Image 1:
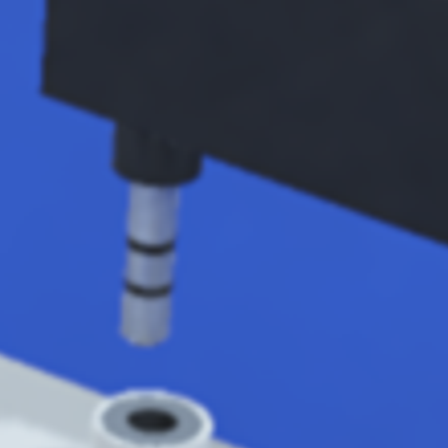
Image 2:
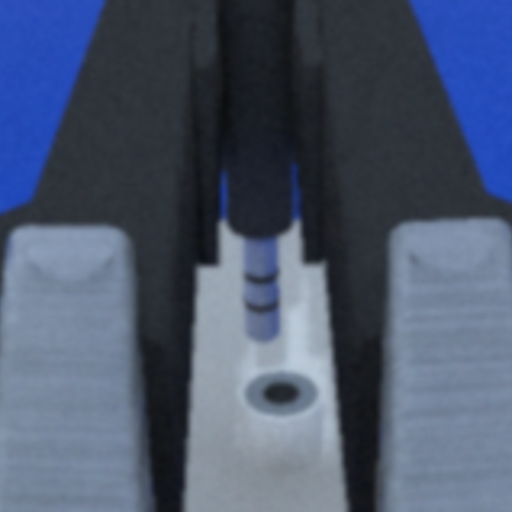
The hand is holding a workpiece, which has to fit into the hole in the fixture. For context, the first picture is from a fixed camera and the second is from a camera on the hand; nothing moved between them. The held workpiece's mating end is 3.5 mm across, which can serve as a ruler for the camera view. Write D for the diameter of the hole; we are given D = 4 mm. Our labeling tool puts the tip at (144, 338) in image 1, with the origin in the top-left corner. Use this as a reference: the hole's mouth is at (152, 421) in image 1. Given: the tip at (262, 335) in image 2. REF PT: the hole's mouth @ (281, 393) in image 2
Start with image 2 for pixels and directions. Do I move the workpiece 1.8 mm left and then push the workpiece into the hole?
Not yet. That move goes the wrong way. Move the workpiece 1.8 mm right. Then push it straight in.
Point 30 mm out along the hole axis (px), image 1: (178, 55)
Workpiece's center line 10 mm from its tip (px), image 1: (153, 216)
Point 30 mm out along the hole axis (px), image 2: (278, 148)
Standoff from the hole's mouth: 7.7 mm
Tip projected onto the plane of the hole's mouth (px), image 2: (263, 393)
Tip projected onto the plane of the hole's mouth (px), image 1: (137, 430)

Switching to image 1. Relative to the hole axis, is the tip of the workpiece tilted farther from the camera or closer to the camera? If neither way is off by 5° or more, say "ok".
ok

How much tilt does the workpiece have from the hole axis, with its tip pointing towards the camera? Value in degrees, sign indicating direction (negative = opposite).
0

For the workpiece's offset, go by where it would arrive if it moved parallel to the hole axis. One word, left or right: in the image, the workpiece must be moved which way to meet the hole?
right

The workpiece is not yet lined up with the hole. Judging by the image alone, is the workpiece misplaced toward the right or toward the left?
Toward the left
